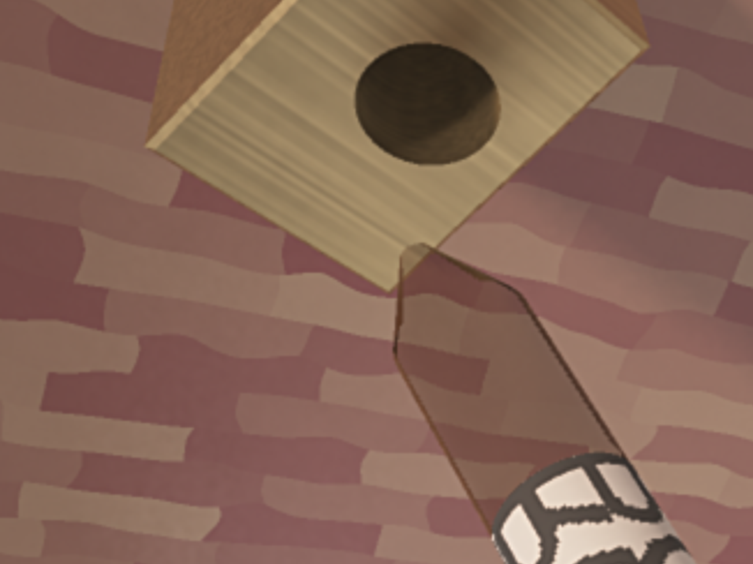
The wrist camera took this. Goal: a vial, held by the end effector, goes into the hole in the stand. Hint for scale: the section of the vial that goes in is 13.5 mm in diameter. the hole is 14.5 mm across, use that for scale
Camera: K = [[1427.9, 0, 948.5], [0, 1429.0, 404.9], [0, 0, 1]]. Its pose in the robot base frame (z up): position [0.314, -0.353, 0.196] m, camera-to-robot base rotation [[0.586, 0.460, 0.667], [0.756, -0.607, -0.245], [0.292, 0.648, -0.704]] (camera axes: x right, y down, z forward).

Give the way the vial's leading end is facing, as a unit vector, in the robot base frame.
[-0.31, -0.13, -0.94]

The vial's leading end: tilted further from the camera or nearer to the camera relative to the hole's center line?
nearer

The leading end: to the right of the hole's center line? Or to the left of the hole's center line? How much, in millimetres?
2.1 mm left

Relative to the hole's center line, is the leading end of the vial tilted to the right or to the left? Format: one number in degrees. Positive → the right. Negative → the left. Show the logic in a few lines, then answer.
Leading end at [416, 256]
30 mm back along its center line: [540, 464]
If it were straight, that would be at [427, 457]
The difference has a component of 114.4 px to the right
At about 11.98 px/mm, that's 114.4 / 11.98 = 9.5 mm
Its tail end leans asin(9.5 / 30) = 18° that way, so its leading end points to the left
So: -18

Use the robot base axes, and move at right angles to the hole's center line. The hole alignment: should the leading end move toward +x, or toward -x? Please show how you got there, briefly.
Move to the right ≈ 2.1 mm, along [0.75, 0.66, 0.00]
Move further from the camera ≈ -8.0 mm, along [0.66, -0.75, 0.00]
x: 2.1 × 0.75 + -8.0 × 0.66 = -3.7 mm
So: -x

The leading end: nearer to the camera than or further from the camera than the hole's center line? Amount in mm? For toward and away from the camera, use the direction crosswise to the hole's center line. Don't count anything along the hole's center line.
8.0 mm further

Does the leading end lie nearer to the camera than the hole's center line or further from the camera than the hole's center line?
further

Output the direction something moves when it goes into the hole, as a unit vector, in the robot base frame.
[0.00, 0.00, -1.00]
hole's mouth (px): [428, 106]
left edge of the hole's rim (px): [354, 105]
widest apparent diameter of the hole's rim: 147 px
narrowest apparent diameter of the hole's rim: 121 px
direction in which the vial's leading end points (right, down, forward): [-0.55, -0.68, 0.49]
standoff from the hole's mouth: 15.9 mm
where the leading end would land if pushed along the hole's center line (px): [412, 171]
